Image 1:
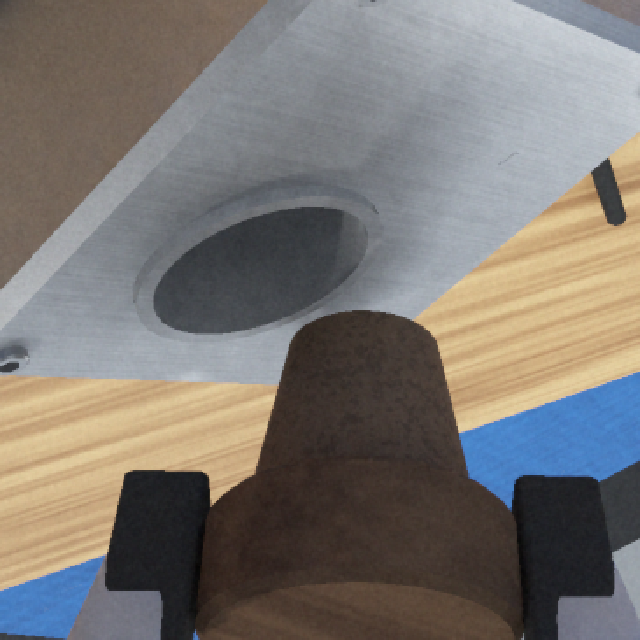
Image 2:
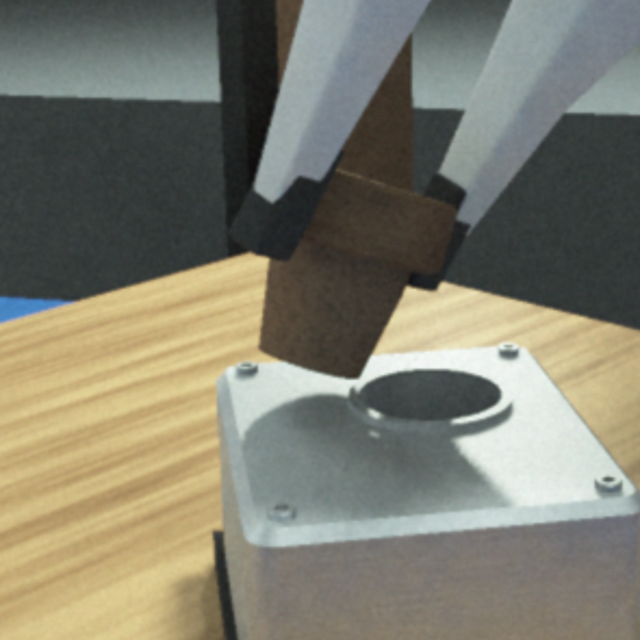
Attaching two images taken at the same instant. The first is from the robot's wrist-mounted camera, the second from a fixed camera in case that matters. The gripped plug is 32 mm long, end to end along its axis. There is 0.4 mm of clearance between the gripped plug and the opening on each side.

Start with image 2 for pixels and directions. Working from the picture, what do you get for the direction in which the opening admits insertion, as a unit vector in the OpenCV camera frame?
[0.01, 0.95, 0.30]
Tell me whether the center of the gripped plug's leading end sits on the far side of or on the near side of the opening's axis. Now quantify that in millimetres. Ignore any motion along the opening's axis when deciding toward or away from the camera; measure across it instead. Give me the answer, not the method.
3.5 mm to the far side
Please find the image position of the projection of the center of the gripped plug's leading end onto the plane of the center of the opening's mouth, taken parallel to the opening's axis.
[310, 388]
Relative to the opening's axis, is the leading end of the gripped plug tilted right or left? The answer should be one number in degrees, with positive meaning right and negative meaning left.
-18
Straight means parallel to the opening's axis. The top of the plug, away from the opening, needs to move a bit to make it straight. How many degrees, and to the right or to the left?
18° to the left
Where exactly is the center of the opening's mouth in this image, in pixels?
[430, 393]
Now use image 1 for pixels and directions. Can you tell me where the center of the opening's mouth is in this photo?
[263, 273]
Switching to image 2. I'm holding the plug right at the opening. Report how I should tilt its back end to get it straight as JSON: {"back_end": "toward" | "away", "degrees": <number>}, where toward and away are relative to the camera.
{"back_end": "toward", "degrees": 12}
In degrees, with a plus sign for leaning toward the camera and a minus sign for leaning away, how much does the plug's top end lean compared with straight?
-12°
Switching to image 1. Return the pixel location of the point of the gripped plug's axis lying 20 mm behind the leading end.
[361, 520]
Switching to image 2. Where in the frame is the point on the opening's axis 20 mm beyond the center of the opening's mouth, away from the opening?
[430, 278]
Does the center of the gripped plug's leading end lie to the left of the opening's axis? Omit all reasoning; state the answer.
Yes
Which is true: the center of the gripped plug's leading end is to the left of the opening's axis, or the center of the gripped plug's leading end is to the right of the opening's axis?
Left
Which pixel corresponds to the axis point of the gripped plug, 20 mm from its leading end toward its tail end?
[344, 249]
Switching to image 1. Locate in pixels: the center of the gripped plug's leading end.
[363, 351]
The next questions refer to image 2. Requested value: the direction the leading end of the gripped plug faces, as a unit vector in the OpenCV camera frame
[-0.30, 0.95, 0.07]
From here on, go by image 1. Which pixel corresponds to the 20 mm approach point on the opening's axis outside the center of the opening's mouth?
[323, 448]
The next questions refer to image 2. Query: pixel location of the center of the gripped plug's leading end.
[309, 362]
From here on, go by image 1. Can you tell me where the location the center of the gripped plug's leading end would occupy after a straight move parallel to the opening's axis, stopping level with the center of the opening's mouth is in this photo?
[351, 318]
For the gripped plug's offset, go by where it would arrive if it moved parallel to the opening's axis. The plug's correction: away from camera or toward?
Toward the camera.
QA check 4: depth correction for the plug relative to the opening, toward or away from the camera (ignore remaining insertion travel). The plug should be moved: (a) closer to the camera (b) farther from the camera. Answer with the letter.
a
